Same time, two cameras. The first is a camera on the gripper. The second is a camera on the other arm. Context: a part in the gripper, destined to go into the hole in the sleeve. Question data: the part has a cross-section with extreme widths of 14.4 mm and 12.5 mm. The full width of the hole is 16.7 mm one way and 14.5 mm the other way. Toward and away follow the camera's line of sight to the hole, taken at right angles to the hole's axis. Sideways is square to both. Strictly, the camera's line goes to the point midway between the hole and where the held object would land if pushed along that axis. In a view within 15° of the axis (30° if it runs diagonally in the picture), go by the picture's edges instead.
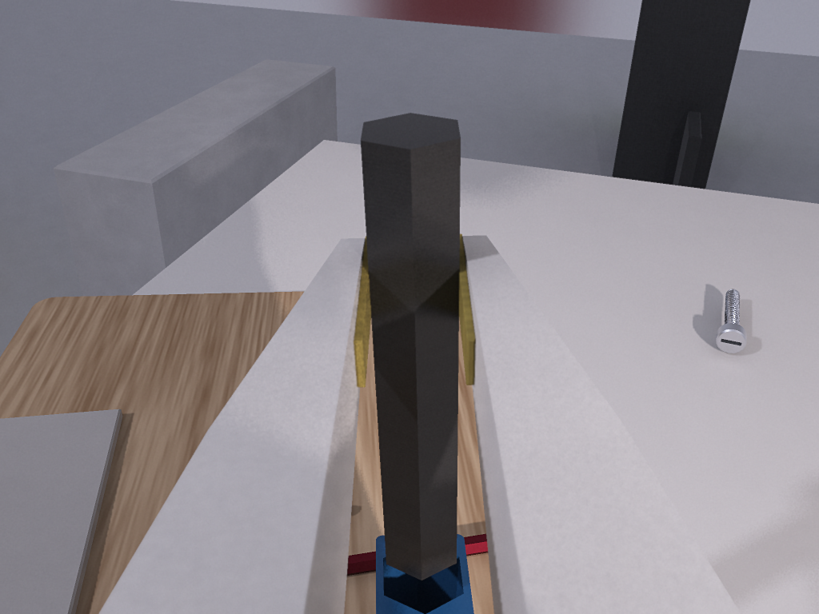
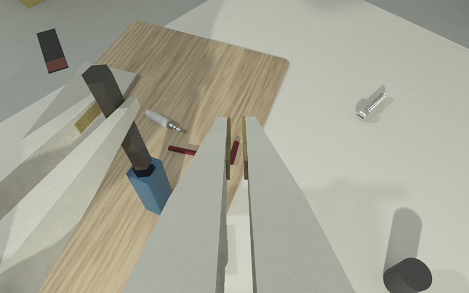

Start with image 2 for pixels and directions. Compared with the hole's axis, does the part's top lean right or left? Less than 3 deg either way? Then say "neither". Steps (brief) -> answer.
Tip at [141, 161]
50 mm back along its center line: [116, 112]
If it were straight, that would be at [120, 114]
The difference has a component of 2.8 px left
At about 1.94 px/mm, that's 2.8 / 1.94 = 1.4 mm
Its top leans asin(1.4 / 50) = 2° that way, so its tip points right
Answer: neither
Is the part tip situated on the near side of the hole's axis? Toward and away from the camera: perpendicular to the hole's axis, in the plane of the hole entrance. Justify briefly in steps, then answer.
Image 2: tip at [141, 161], hole at [144, 167]
Image 1: tip at [421, 547], hole at [422, 575]
Let g be the gap along the axis, d the offset away from image 2's camera, and s the offset to the right in image 2
s ≈ 0.2 mm
In image 2 it looks 4.3 mm out along the axis: 0.54 g + 0.84 d = 4.3
In image 1 it looks -0.5 mm across the axis (right is positive): -0.84 d + 0.54 s = -0.5
Solving: g = 6.8 mm, d = 0.7 mm
Answer: no
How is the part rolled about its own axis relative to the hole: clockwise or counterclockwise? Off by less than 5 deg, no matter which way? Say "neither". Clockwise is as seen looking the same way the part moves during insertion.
neither
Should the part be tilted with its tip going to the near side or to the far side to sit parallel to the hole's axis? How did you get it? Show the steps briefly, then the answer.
If it were straight, the part would be seen about 34° from end-on
It's seen about 36° from end-on
Its top leans 36 - 34 = 2° to the far side, so its tip points to the near side
Answer: far side
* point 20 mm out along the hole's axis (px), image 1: [426, 497]
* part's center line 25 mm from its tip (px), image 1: [418, 442]
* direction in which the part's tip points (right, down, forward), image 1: [0.03, 0.85, 0.52]
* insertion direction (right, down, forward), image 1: [-0.02, 0.85, 0.52]
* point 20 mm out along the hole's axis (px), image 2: [137, 151]
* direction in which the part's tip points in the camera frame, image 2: [0.03, 0.57, 0.82]
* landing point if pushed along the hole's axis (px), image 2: [144, 166]
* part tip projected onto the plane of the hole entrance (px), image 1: [420, 572]
